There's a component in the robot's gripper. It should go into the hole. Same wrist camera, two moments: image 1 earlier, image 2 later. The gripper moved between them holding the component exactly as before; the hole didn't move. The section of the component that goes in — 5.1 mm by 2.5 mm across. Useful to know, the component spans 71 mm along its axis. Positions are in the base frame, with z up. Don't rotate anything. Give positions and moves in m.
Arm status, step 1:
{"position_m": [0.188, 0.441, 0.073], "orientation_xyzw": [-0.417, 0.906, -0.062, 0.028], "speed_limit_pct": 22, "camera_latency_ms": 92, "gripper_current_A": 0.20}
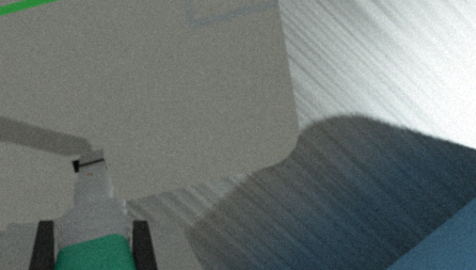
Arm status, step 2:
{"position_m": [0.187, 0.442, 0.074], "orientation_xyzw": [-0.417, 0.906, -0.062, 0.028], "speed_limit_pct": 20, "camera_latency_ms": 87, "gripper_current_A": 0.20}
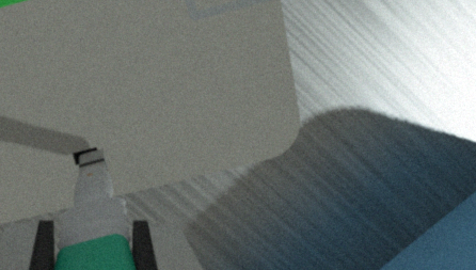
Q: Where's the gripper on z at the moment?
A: 0.074
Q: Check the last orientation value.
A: [-0.417, 0.906, -0.062, 0.028]
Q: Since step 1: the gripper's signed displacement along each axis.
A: [-0.001, 0.001, 0.001]
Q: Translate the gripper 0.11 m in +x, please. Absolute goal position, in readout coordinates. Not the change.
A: [0.297, 0.442, 0.074]
